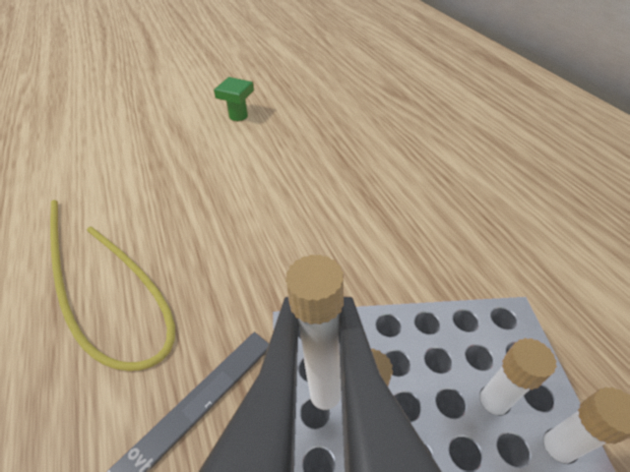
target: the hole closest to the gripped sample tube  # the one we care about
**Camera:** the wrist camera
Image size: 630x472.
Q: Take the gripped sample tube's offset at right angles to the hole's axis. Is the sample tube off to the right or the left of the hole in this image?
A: The right

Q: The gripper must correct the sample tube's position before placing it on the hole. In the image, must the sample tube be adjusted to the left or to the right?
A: To the left

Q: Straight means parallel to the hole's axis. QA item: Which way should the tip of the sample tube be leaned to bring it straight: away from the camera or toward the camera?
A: The tip should be leaned 1.5° away from the camera.

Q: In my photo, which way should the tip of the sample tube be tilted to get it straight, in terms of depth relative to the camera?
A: Away from the camera

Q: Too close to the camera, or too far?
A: Too far.

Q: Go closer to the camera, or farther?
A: Closer.

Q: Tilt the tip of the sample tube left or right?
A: Left

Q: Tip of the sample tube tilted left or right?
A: Right

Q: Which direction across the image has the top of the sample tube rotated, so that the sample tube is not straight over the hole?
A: Left
